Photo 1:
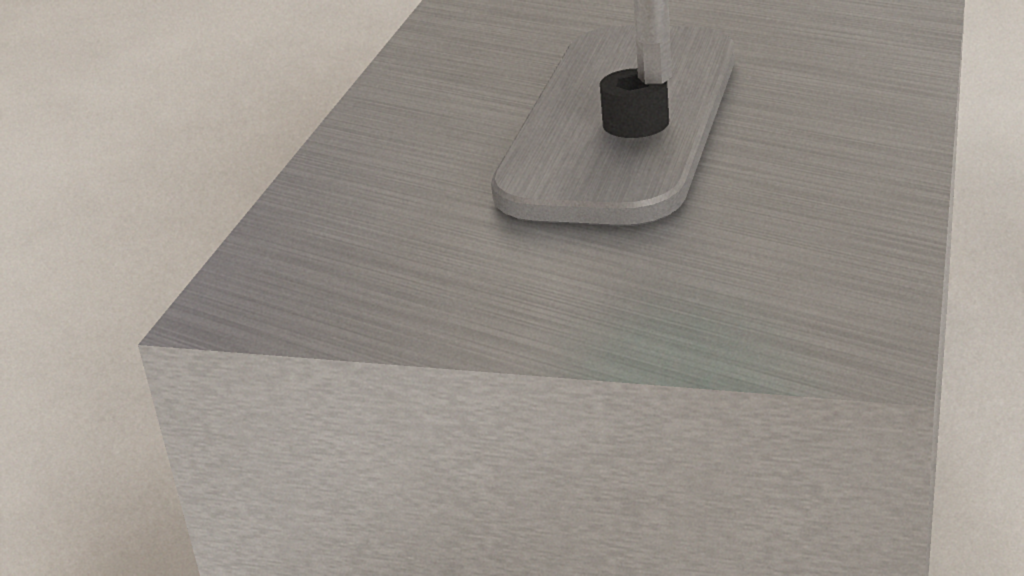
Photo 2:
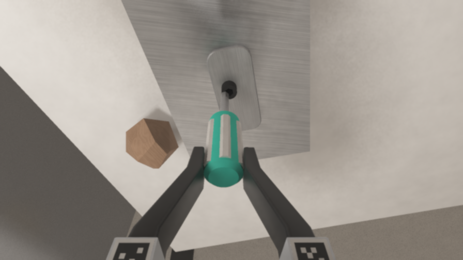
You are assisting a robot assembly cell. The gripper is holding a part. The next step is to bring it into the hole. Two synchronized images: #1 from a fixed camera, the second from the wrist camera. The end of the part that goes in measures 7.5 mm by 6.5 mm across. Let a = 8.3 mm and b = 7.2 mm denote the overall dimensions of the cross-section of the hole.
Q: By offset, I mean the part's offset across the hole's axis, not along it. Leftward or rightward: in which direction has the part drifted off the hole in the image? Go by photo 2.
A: Leftward
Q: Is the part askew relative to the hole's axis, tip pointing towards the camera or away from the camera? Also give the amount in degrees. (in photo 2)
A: 0 deg
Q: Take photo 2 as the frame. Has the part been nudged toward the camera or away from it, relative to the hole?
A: Away from it
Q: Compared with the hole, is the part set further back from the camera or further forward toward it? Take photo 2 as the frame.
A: Further back
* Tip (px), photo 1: (655, 79)
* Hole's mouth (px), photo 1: (633, 82)
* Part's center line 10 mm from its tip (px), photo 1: (652, 37)
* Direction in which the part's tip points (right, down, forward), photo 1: [0.10, 0.85, 0.52]
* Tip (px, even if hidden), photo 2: (224, 94)
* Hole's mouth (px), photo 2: (229, 92)
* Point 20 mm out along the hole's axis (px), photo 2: (229, 103)
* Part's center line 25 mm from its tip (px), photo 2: (224, 108)
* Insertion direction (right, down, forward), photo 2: [-0.02, -0.60, 0.80]
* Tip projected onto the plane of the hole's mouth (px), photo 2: (224, 94)
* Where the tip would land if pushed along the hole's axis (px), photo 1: (655, 79)
